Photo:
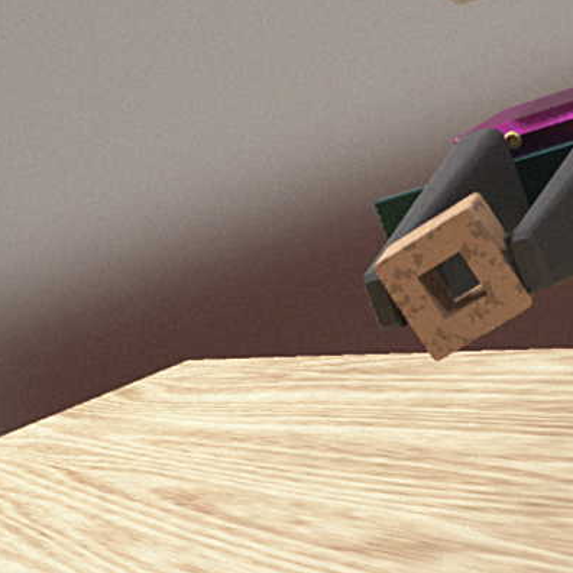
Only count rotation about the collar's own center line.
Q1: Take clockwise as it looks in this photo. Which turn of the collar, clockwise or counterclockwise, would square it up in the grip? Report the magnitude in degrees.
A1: Clockwise, 13°

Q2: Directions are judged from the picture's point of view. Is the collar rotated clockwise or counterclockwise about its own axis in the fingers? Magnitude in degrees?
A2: Counterclockwise, 13°

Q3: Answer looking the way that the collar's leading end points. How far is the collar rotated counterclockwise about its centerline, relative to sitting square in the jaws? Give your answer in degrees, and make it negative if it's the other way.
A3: -13

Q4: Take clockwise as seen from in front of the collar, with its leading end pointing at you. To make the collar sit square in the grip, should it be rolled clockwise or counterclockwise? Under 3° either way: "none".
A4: Clockwise
